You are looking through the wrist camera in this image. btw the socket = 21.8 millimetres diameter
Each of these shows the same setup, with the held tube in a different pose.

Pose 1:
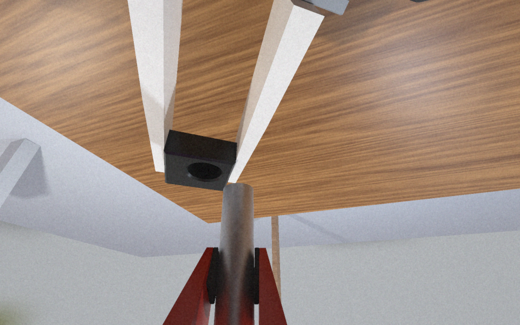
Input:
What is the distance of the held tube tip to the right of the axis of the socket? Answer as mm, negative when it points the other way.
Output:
+22.4
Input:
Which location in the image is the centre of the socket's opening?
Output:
(204, 172)

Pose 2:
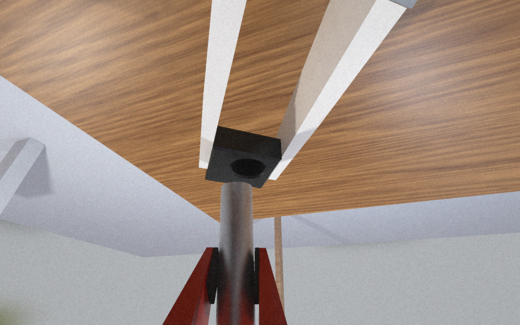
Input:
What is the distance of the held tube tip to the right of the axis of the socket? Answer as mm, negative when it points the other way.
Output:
-6.3
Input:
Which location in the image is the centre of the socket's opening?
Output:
(247, 169)

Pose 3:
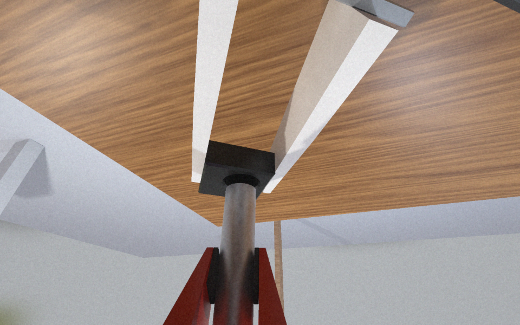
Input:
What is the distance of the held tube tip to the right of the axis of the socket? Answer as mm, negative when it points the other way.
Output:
0.0
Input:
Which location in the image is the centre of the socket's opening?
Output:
(241, 183)

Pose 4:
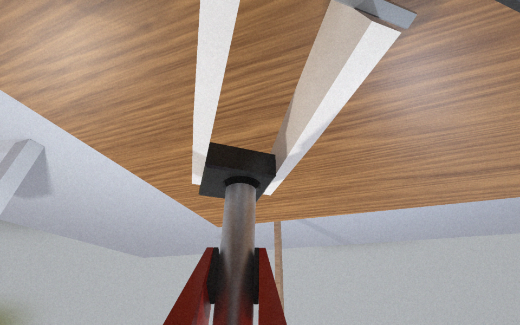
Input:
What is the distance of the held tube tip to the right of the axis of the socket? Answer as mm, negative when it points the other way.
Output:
-0.4
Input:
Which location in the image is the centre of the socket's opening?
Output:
(241, 185)

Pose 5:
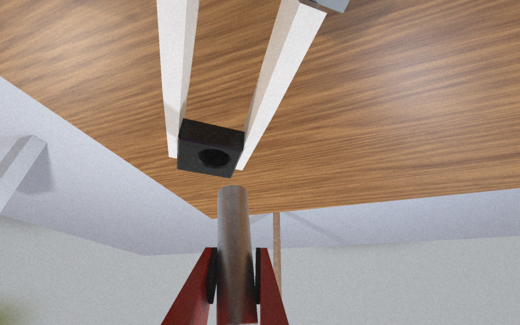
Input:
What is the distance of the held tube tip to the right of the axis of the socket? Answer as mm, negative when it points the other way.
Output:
+14.9
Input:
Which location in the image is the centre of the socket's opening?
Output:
(214, 159)

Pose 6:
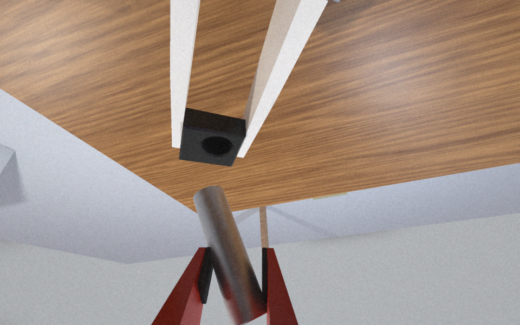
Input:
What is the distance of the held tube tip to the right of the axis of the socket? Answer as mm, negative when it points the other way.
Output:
-3.8
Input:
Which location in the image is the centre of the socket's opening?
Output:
(217, 147)
